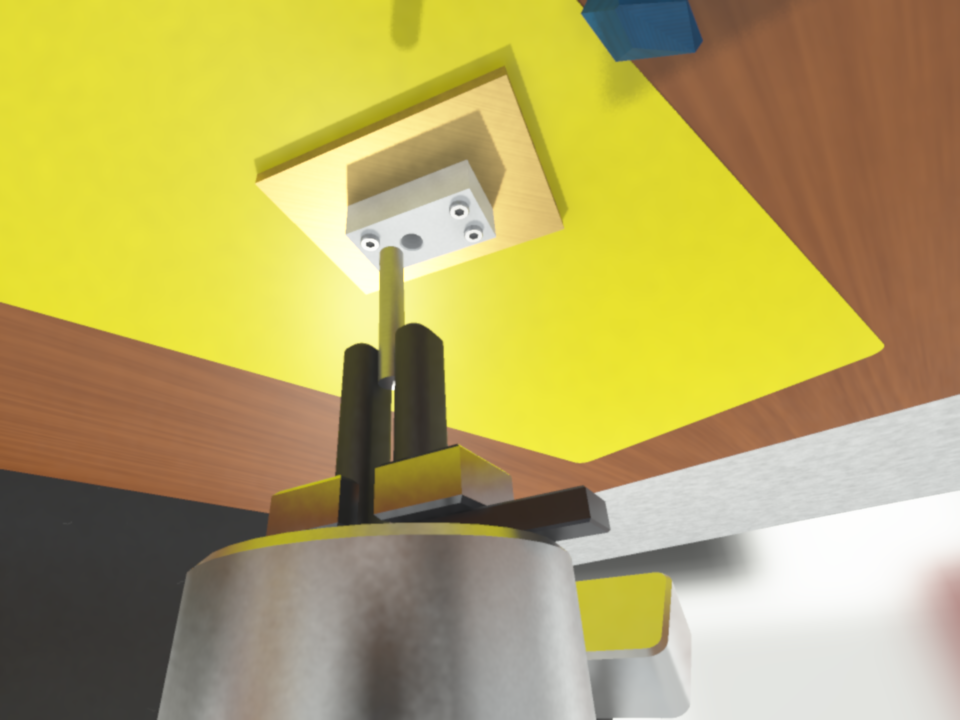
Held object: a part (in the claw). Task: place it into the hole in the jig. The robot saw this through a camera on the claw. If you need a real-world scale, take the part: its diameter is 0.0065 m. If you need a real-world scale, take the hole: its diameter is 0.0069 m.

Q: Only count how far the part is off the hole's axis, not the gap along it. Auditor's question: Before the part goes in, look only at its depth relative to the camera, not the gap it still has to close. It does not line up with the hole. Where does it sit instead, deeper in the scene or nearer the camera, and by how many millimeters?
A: Nearer the camera, 11.0 mm

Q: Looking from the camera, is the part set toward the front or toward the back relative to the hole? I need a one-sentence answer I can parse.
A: It is set toward the front.

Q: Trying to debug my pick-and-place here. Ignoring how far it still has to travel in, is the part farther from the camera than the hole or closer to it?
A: Closer

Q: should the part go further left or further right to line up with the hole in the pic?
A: further right

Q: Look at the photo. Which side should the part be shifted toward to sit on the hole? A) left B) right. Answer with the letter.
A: B
